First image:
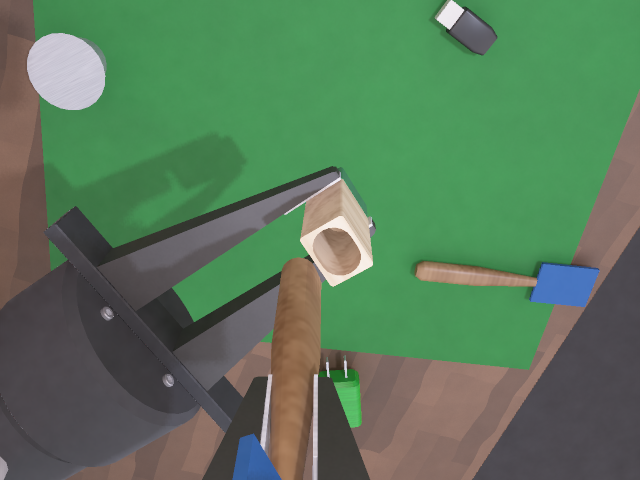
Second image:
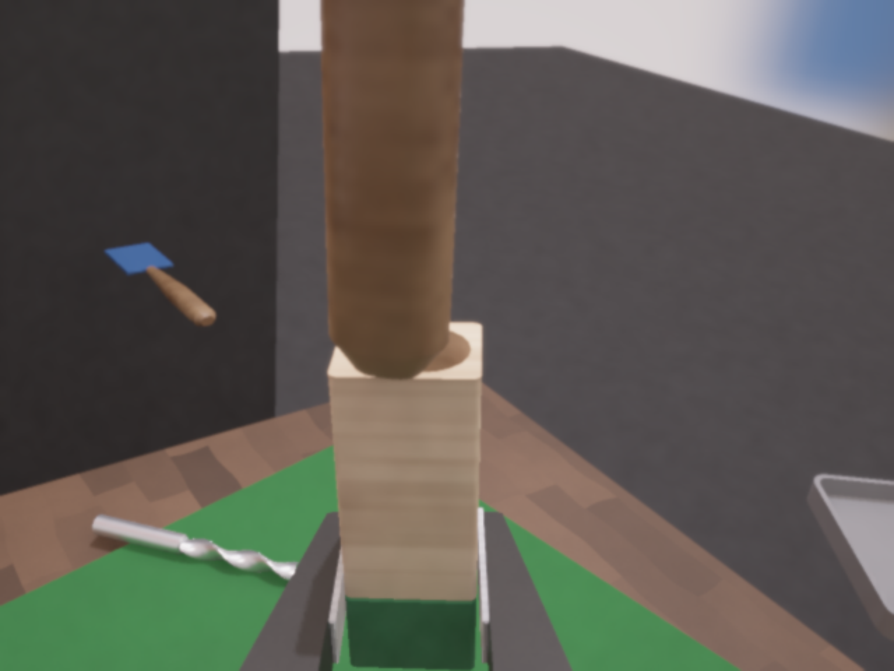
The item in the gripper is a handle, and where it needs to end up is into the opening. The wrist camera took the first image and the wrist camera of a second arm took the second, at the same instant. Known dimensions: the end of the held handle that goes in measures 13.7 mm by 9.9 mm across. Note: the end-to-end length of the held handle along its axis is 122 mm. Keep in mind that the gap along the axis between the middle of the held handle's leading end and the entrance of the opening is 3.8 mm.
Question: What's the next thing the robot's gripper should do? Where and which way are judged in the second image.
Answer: Swing the handle's tail end 2° left, pivoting on its leading end. Turn it 9° counterclockwise, as seen from its tail end. Shift the handle 2.4 mm right and 11.0 mm to the far side. Then push it straight in.
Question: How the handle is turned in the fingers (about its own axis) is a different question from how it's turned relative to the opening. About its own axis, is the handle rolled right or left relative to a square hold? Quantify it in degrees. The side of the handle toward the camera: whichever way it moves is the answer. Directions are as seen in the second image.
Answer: 24° right
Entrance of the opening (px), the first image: [336, 251]
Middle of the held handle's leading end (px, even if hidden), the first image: [302, 271]
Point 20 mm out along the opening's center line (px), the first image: [336, 282]
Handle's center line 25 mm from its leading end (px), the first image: [298, 317]
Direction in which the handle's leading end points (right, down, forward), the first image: [0.01, -0.42, 0.91]
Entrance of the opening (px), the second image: [408, 348]
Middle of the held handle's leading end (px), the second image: [389, 365]
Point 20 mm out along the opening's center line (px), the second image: [404, 199]
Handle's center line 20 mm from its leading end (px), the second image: [390, 198]
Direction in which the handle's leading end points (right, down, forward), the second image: [-0.04, 0.89, 0.46]
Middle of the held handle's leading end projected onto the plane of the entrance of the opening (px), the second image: [390, 393]
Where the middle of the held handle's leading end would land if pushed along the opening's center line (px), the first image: [302, 266]
